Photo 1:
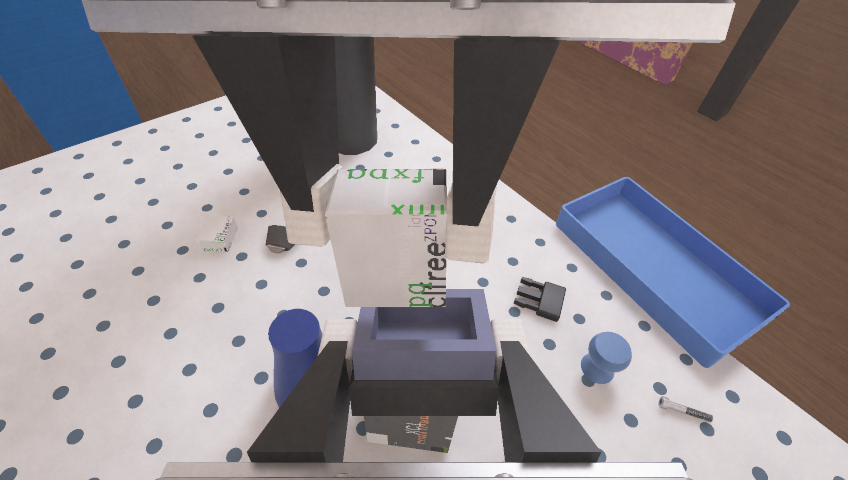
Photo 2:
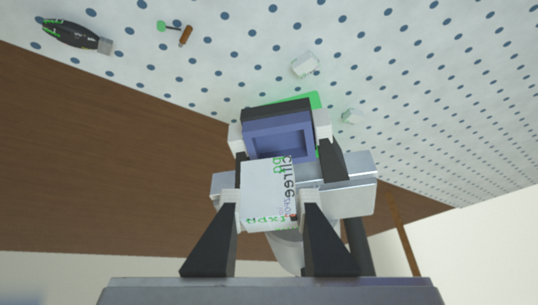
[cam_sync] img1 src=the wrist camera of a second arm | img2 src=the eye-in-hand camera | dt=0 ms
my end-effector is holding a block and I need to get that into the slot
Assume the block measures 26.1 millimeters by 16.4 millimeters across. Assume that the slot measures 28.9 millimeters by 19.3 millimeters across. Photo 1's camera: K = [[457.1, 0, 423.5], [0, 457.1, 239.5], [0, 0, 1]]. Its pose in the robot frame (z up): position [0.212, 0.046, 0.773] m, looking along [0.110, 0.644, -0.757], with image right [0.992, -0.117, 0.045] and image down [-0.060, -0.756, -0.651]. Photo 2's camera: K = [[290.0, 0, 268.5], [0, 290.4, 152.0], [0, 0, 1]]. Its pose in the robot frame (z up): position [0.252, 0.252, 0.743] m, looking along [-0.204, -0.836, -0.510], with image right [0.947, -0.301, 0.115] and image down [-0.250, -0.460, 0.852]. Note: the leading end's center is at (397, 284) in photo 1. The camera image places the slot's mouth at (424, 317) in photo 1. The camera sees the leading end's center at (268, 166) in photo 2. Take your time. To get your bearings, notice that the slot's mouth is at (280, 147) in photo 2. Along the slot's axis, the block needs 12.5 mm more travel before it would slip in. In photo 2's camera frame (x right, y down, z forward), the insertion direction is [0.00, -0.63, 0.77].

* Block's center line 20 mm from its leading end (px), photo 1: (392, 230)
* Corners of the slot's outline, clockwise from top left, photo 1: (377, 297), (470, 297), (477, 339), (370, 339)
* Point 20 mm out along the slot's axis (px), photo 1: (424, 257)
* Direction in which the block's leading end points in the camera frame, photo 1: [0.02, 0.72, 0.69]
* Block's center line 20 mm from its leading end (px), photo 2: (269, 200)
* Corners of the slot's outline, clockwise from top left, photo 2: (251, 137), (303, 129), (307, 156), (259, 163)
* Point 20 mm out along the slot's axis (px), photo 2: (281, 171)
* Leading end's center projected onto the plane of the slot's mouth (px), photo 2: (268, 151)
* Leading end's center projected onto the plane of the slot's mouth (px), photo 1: (398, 320)
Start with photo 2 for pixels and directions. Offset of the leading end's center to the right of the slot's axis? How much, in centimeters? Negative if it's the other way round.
-0.7
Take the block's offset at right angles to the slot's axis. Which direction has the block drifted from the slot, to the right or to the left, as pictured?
It has drifted to the left.
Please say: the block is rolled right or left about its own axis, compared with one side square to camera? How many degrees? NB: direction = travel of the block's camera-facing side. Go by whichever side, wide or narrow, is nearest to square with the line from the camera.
9° left
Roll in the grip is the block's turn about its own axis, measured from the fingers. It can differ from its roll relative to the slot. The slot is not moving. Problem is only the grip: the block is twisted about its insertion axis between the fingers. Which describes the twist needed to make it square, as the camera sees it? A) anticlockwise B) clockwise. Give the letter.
B
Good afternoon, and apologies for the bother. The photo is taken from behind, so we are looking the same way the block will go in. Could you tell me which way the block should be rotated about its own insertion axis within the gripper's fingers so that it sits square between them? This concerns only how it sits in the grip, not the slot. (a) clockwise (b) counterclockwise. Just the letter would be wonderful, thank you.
a
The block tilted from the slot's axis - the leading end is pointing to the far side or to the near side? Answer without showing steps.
Near side
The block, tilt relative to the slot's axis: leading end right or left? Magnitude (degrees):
1° left
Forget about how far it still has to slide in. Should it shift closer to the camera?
Yes
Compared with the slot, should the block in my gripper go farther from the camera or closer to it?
It should go closer to the camera.
